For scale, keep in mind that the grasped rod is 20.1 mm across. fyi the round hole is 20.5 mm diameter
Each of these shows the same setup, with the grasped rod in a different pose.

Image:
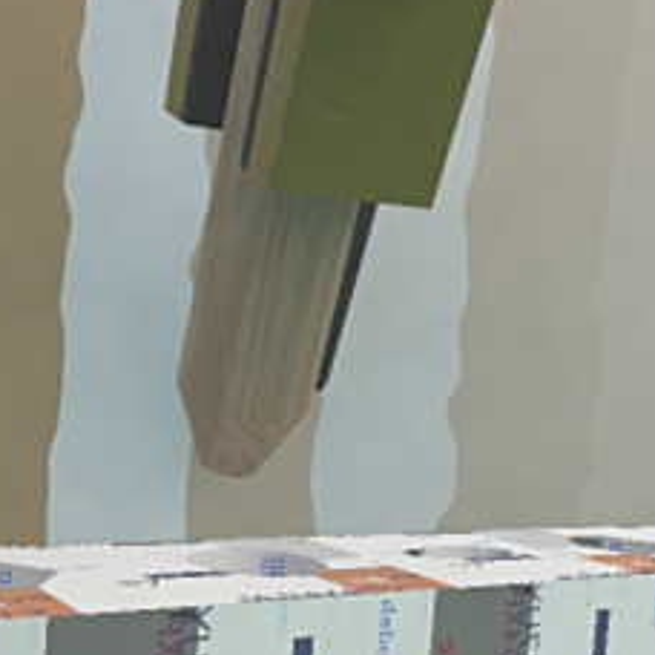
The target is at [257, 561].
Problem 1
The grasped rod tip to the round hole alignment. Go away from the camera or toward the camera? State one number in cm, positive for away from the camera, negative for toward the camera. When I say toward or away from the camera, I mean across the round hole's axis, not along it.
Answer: -1.26
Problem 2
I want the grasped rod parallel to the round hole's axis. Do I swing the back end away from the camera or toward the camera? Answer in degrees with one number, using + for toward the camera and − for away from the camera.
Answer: -20
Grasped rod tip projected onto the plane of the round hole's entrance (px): [223, 544]

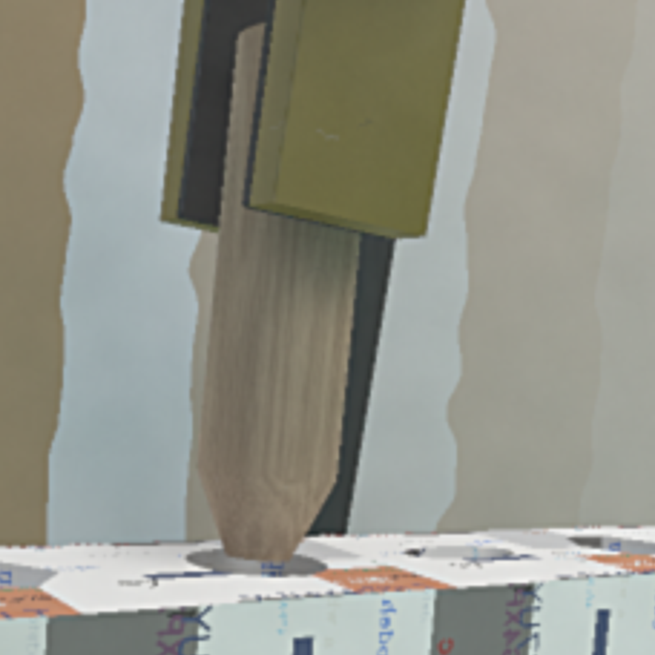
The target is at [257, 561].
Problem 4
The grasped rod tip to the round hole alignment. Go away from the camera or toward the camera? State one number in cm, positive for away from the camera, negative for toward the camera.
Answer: -0.01
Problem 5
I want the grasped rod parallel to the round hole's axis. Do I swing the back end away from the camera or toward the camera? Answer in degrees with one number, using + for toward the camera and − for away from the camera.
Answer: 5
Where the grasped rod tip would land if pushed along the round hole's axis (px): [257, 561]

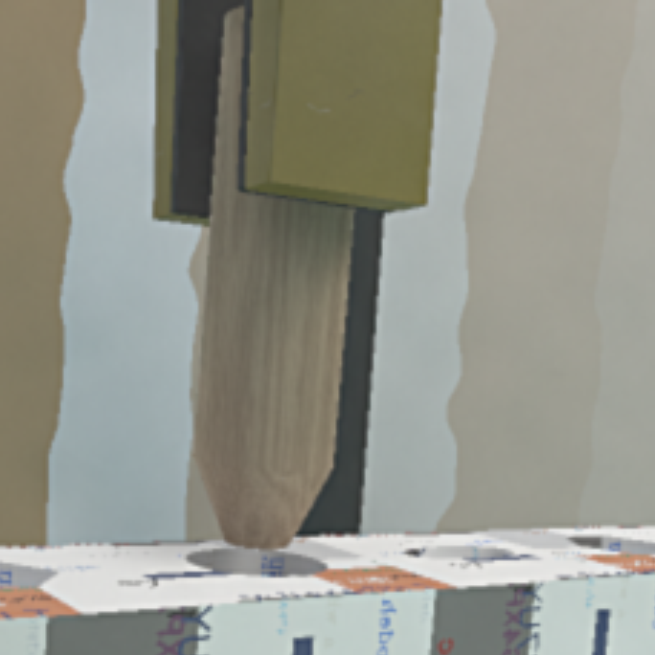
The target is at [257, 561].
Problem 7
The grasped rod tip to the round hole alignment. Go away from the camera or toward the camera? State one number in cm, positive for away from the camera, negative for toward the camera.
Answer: -0.25
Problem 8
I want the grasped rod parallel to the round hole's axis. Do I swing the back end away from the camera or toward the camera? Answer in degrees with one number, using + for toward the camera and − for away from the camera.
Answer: 0
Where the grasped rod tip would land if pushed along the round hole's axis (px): [255, 558]

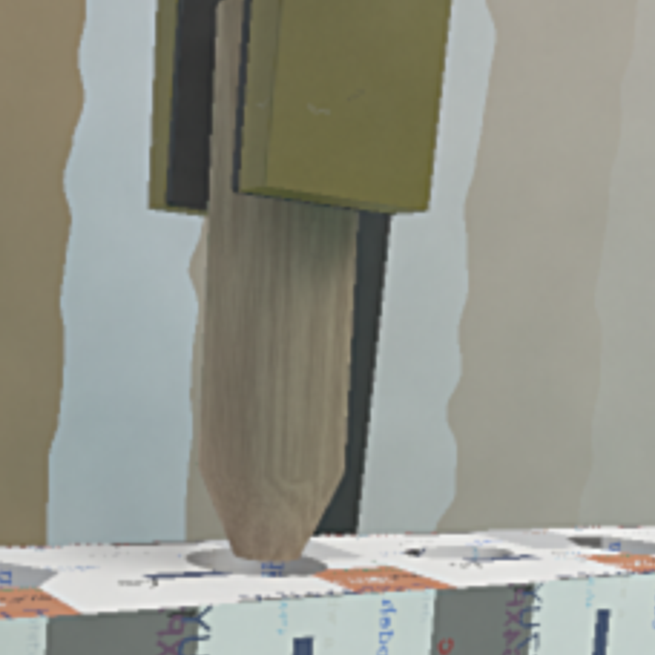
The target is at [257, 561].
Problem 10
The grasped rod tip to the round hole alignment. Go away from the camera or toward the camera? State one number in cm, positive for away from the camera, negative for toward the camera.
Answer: 0.51
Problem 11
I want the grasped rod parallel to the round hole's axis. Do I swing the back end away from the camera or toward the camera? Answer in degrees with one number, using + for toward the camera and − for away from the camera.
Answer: 1
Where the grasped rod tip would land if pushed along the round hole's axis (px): [265, 569]

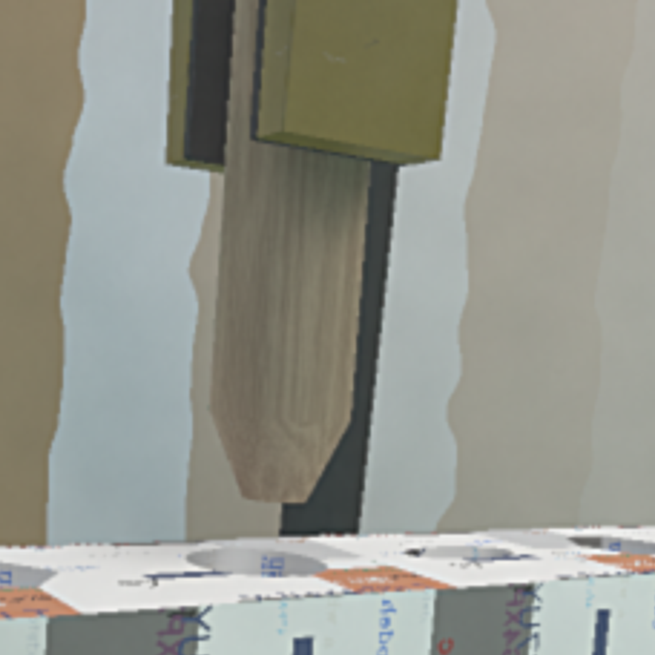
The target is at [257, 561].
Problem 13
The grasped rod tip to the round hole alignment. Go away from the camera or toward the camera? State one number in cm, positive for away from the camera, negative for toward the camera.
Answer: -0.09
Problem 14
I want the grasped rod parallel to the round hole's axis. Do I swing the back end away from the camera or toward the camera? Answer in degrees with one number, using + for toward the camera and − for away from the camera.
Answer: 0
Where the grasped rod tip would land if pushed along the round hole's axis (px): [269, 561]
